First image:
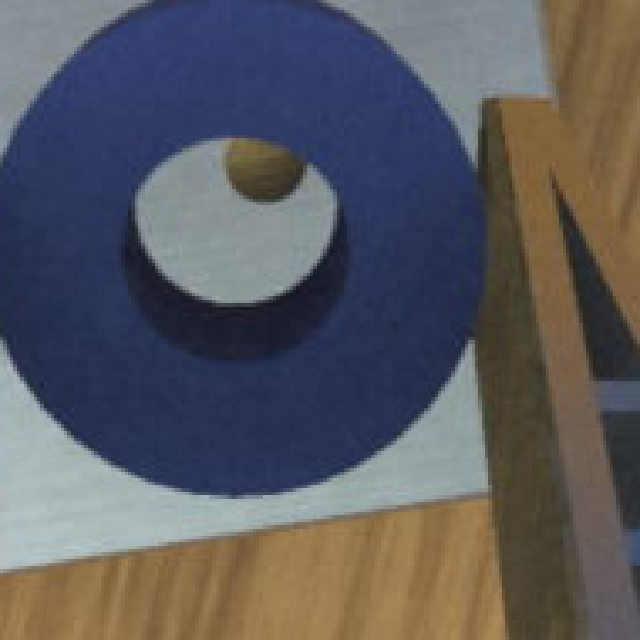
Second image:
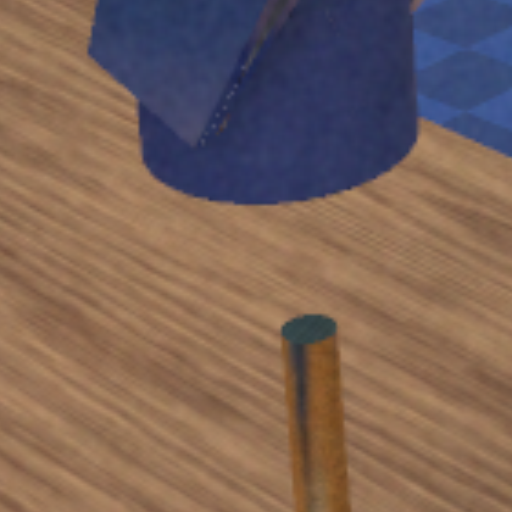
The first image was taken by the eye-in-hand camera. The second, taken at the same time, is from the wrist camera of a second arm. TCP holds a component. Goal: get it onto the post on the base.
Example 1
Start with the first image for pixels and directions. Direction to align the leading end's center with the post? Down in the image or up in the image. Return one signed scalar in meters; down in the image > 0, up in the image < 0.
0.0000
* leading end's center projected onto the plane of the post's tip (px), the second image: [296, 338]
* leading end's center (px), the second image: [281, 140]
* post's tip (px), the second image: [309, 329]
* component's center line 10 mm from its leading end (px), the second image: [274, 52]
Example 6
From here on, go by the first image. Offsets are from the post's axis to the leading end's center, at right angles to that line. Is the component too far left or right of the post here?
left
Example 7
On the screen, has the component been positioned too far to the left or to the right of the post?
It has been positioned too far to the left.
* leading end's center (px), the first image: [235, 204]
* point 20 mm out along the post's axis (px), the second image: [296, 159]
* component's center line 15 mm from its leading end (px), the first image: [235, 238]
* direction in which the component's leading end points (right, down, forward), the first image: [0.00, -0.13, 0.99]
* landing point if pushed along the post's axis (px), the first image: [235, 163]
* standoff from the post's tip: 0.0232 m
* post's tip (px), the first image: [265, 163]
